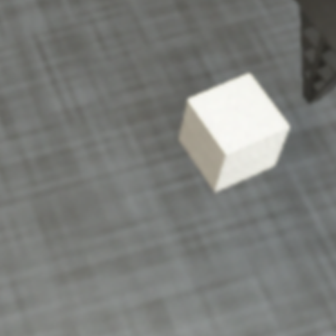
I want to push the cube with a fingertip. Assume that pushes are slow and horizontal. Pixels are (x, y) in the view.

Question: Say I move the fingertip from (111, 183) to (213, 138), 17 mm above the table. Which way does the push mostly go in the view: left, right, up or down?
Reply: right

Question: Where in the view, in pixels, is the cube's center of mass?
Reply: (232, 133)

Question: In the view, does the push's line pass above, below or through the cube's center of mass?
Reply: Through it

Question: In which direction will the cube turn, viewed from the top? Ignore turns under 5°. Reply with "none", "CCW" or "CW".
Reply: none
